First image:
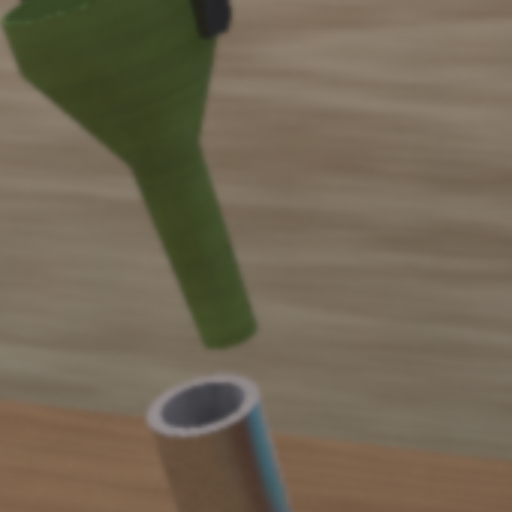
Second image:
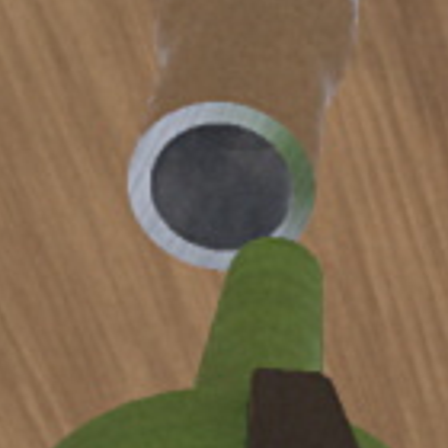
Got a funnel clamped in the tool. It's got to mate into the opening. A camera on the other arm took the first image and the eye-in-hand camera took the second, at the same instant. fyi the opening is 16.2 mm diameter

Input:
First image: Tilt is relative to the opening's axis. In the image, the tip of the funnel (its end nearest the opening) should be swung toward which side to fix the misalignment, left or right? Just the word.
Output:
left
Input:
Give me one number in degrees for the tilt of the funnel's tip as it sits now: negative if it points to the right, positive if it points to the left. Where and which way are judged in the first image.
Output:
-4°
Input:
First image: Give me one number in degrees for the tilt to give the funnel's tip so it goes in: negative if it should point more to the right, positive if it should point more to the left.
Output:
+4°
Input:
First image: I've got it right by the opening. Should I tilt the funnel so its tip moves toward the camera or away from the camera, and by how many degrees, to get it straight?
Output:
Tip away from the camera, 4°
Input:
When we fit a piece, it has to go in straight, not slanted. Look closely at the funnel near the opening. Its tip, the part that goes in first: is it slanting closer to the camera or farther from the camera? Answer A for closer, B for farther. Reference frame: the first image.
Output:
A
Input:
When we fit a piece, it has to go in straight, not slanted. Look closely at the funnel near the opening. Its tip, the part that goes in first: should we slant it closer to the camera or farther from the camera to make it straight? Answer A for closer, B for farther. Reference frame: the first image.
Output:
B
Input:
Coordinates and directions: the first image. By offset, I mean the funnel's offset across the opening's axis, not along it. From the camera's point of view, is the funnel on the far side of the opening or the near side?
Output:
The far side
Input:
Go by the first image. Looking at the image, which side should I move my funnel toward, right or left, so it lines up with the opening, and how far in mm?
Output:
Left, 8 mm
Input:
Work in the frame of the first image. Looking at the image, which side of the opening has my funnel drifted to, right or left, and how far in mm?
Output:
Right, 8 mm
